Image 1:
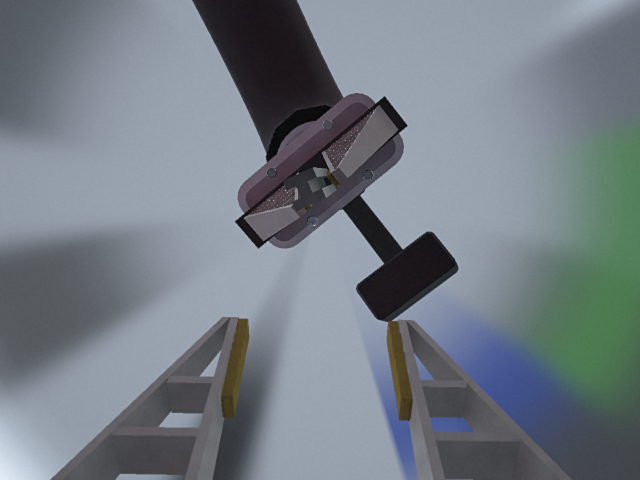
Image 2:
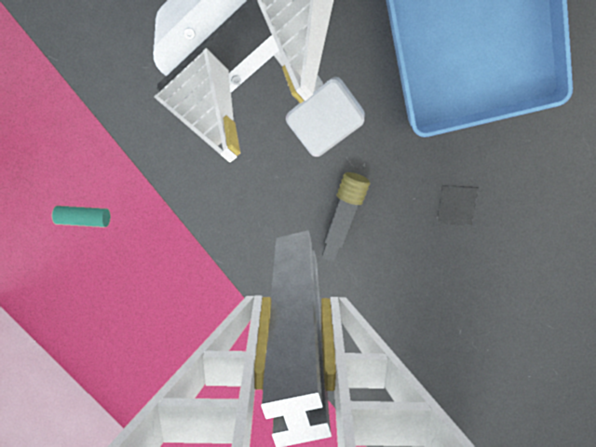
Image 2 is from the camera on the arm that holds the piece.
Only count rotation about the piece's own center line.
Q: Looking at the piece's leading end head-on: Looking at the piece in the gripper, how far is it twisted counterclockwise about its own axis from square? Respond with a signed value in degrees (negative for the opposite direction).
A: -15

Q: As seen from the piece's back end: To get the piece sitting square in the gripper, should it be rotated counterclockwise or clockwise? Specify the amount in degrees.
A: clockwise, 15°

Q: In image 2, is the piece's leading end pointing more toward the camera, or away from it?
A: away

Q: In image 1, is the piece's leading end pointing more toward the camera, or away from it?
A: toward

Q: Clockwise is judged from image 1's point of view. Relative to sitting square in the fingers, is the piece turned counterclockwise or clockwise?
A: clockwise

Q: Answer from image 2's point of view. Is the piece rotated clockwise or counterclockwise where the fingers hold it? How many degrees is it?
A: counterclockwise, 15°
